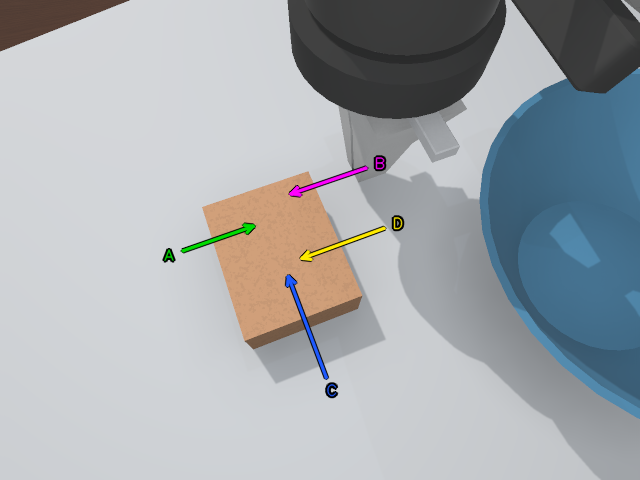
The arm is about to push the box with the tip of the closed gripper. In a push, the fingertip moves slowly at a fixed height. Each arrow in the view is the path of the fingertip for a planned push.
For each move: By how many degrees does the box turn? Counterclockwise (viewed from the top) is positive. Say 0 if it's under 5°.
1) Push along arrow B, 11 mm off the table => 18
